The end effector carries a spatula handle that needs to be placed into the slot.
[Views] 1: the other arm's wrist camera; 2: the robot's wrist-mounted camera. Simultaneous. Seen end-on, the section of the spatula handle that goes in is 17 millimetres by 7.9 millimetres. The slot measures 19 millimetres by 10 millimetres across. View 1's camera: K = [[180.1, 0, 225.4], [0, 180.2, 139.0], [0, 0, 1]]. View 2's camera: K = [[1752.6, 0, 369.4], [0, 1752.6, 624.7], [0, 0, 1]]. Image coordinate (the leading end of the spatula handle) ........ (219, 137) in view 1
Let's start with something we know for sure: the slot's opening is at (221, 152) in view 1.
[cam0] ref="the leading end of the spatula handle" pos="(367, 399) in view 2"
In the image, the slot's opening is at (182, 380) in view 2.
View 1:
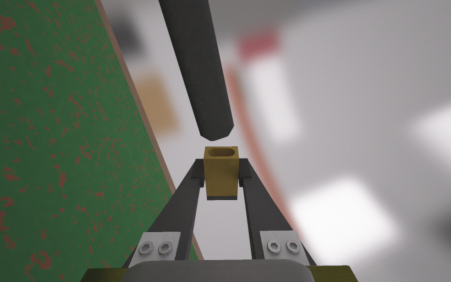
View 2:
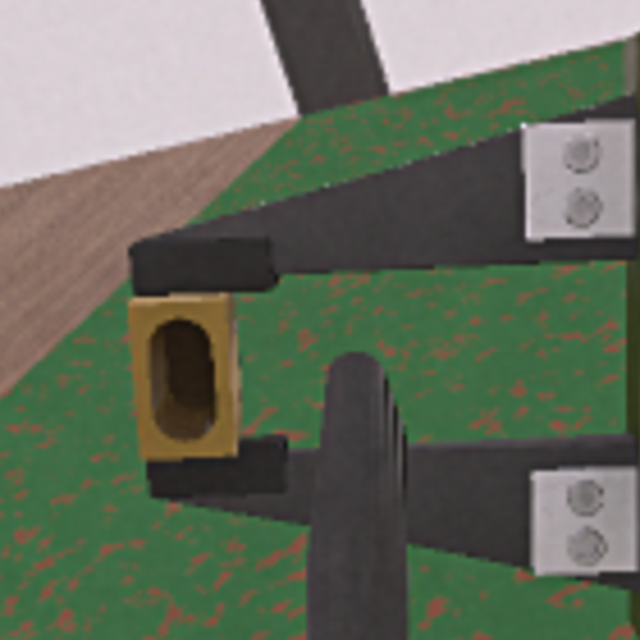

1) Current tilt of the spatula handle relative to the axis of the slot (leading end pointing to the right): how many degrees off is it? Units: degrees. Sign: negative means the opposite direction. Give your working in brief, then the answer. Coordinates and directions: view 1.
Leading end at (219, 137)
50 mm back along its center line: (188, 17)
If it were straight, that would be at (215, 12)
The difference has a component of 28.7 px to the left
At about 2.84 px/mm, that's 28.7 / 2.84 = 10.1 mm
Its rear end leans asin(10.1 / 50) = 12° that way, so its leading end points to the right
Answer: 12

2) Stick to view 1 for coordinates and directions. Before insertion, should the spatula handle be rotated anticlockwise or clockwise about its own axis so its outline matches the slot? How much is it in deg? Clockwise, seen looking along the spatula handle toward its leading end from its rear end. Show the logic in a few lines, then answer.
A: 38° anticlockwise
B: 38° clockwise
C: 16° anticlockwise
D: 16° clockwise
Across its leading end, its midline runs from (209, 140) to (228, 133)
Matched to the slot, that would run from (209, 139) to (229, 135)
So it's rolled about 16° anticlockwise
Answer: D

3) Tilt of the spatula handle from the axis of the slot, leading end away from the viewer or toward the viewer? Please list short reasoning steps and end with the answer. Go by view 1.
If it were straight, the spatula handle would be seen about 59° from end-on
It's seen about 64° from end-on
Its rear end leans 64 - 59 = 5° away from the viewer, so its leading end points toward the viewer
Answer: Toward

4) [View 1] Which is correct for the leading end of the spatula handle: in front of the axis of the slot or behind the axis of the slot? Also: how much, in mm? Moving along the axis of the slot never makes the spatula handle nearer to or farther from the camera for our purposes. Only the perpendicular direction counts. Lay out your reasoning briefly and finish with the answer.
Leading end at (219, 137), slot at (221, 152)
Gap along the axis ≈ 28.6 mm
Pushed straight in, it lands at (220, 179)
Its miss has a component of 27.4 px toward the viewer
Scale that way ≈ 1.01 px/mm
Offset = 27.4 / 1.01 = 27.1 mm
Answer: In front, 27.1 mm

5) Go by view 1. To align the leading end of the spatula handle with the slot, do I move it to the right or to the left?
Right

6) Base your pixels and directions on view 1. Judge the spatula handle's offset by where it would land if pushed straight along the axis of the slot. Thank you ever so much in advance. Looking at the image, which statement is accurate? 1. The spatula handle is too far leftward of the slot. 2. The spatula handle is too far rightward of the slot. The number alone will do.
1

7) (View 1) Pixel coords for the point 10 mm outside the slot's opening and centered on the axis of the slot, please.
(221, 140)

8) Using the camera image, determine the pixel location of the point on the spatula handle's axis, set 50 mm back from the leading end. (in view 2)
(360, 552)

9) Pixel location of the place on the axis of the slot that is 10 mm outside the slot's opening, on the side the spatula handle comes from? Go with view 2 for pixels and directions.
(178, 389)

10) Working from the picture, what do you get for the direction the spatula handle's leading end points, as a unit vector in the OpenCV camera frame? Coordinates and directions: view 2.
[0.02, -0.46, 0.89]

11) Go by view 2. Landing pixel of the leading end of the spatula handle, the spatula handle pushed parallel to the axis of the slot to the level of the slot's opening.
(359, 373)

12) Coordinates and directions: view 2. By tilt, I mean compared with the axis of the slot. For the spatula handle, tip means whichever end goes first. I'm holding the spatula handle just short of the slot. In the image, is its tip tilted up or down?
Up

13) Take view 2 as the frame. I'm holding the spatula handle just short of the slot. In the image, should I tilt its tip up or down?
Down
